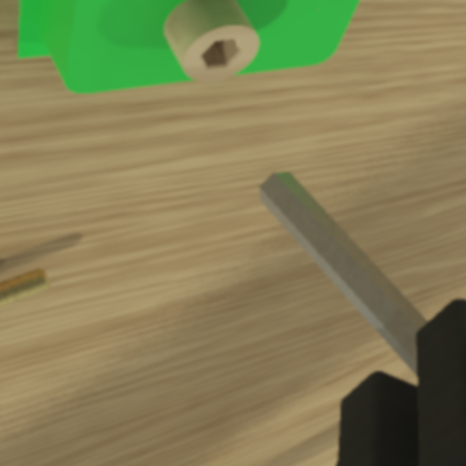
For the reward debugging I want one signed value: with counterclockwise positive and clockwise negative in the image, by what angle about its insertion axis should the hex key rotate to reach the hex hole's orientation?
15.9°

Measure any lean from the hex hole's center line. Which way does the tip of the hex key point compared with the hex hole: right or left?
Left

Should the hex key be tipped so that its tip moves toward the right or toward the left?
Its tip should move toward the right.

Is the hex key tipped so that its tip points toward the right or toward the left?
Its tip points toward the left.

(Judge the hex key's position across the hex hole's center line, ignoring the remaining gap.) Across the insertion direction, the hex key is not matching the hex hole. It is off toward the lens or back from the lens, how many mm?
Toward the lens, 2 mm.

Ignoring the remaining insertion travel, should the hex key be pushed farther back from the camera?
Yes.

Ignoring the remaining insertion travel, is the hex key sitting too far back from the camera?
No.

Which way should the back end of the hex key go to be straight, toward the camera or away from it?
Away from the camera, by 6.0°.

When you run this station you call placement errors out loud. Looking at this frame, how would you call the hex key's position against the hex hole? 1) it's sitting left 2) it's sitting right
1

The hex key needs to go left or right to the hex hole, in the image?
Right

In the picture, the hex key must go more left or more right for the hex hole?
More right
